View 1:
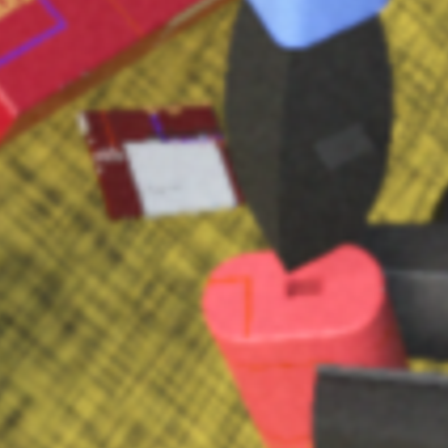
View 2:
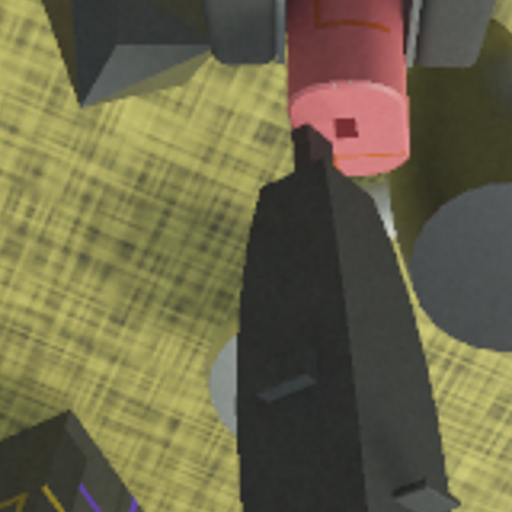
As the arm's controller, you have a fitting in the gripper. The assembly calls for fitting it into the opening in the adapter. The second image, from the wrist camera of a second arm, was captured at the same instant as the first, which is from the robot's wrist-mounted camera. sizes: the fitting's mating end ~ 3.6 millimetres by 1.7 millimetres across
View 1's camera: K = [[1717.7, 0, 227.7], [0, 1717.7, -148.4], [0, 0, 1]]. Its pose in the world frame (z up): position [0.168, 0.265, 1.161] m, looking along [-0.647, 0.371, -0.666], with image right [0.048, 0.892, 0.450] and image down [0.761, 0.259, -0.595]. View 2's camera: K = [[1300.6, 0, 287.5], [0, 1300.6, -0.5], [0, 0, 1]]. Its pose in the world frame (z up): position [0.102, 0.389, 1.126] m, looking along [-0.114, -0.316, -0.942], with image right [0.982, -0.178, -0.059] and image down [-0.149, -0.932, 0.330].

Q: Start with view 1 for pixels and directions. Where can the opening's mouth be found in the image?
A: (304, 287)
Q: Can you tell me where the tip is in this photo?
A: (302, 258)
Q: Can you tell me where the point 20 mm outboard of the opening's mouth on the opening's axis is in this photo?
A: (262, 174)
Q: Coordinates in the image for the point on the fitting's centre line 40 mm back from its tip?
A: (311, 40)
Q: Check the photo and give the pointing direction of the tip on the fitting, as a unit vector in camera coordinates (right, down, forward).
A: [0.02, 0.62, 0.78]
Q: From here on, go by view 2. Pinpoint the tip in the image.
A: (311, 136)
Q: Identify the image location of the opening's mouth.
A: (345, 128)
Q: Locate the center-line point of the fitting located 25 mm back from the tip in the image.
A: (339, 422)
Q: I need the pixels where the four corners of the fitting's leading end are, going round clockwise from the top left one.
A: (290, 130), (307, 121), (332, 142), (315, 150)
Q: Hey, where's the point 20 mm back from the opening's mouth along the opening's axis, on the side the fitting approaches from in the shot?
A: (350, 371)
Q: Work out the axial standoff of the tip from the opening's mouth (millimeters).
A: 1 mm
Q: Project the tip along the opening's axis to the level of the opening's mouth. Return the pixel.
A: (311, 130)
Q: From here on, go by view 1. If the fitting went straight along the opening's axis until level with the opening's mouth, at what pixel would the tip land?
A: (303, 261)
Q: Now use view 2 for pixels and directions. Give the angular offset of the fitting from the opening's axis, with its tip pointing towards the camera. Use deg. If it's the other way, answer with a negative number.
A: -12
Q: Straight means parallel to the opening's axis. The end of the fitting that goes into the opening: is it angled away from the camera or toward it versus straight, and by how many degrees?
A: Away from the camera, 12°
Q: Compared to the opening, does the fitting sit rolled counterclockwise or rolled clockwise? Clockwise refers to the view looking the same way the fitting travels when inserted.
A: Counterclockwise
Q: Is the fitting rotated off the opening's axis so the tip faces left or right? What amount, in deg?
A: Left, 4 deg
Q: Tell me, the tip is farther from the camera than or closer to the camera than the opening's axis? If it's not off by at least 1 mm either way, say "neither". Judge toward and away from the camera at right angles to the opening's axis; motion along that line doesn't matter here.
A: neither
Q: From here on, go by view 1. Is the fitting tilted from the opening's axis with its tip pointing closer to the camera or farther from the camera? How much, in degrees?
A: Farther, 9 deg
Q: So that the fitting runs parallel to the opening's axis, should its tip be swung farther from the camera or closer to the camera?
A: Closer
